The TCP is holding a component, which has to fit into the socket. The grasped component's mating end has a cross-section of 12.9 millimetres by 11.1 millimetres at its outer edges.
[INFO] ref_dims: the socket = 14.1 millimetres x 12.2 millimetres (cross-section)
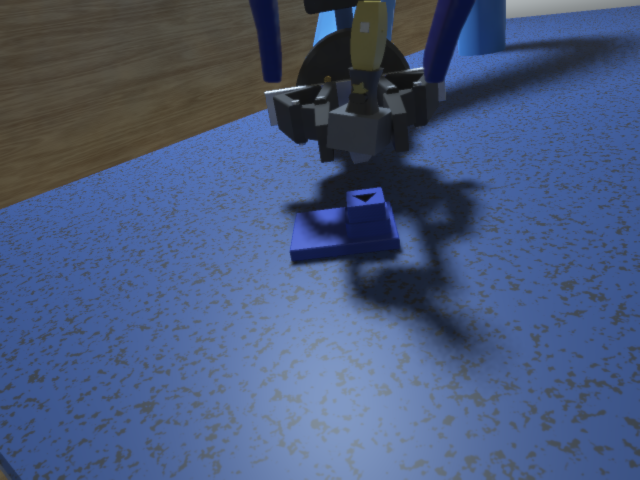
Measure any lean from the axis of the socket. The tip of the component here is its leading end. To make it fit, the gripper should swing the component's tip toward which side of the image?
Right
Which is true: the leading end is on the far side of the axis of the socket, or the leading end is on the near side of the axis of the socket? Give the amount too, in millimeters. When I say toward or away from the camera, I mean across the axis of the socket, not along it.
5.5 mm to the near side
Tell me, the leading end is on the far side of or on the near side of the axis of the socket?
near side
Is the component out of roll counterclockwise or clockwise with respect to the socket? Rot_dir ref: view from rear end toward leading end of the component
clockwise
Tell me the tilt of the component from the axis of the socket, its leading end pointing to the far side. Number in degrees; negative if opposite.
0
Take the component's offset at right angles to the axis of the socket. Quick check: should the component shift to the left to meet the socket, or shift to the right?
It should shift to the right.
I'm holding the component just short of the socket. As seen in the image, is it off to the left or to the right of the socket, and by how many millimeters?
To the left, 1.4 mm
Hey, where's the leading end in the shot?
x=357, y=161
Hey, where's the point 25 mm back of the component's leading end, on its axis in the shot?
x=362, y=112
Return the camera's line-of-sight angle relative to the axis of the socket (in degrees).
68
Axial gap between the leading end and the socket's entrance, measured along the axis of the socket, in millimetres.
22.7 mm
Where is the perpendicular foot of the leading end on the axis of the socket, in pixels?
x=360, y=157
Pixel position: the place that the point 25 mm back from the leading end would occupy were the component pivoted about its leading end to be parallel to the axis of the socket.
x=352, y=112
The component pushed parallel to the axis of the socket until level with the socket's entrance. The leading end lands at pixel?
x=362, y=201
